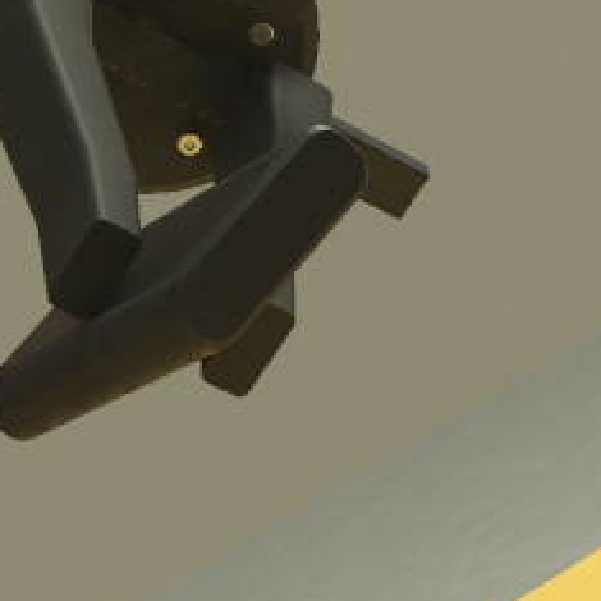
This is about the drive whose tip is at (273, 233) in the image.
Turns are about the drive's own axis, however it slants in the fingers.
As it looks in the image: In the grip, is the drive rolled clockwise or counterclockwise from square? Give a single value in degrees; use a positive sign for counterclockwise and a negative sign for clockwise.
-20
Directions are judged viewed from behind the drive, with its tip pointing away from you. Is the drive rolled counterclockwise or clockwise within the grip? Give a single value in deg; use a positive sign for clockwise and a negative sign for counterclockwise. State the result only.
-20
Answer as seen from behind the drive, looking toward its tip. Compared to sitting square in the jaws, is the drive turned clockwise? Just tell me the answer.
no
